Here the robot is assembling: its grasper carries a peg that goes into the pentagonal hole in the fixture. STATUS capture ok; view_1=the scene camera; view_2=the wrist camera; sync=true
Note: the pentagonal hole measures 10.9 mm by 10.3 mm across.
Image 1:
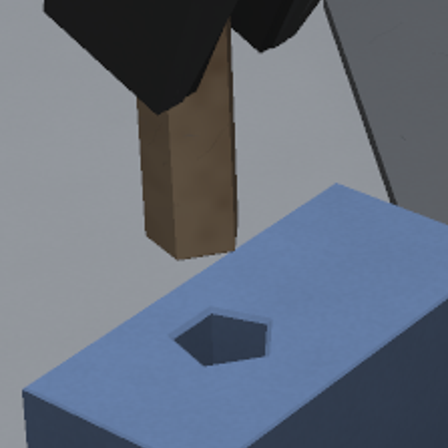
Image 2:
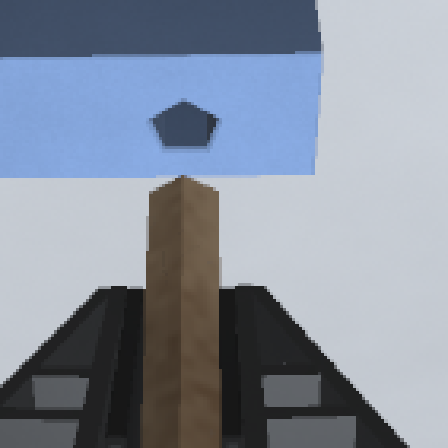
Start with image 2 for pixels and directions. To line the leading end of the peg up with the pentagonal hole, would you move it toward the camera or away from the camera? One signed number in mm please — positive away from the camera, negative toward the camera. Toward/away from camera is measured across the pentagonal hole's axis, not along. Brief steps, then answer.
Image 2: tip at (184, 197), pentagonal hole at (184, 129)
Image 1: tip at (195, 237), pentagonal hole at (224, 336)
Let g be the gap along the axis, d the offset away from image 2's camera, and s the offset to the right in image 2
s ≈ 0.1 mm
In image 2 it looks 10.5 mm out along the axis: 0.68 g + 0.73 d = 10.5
In image 1 it looks -2.8 mm across the axis (right is positive): -0.74 d - 0.67 s = -2.8
Solving: g = 11.5 mm, d = 3.7 mm
Answer: -3.7
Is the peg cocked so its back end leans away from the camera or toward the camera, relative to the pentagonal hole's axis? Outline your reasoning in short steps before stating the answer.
Tip at (184, 197)
30 mm back along its center line: (182, 364)
If it were straight, that would be at (183, 360)
The difference has a component of 3.3 px away from the camera
At about 4.13 px/mm, that's 3.3 / 4.13 = 0.8 mm
Its back end leans asin(0.8 / 30) = 2° that way, so its tip points toward the camera
Answer: away
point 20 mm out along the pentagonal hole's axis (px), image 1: (220, 178)
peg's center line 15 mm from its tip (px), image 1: (189, 113)
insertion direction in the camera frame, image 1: [0.02, 0.79, 0.61]
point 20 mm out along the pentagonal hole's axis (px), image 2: (183, 224)
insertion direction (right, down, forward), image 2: [-0.02, -0.65, 0.76]
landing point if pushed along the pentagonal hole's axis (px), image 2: (185, 146)
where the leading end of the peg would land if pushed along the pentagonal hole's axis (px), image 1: (198, 324)
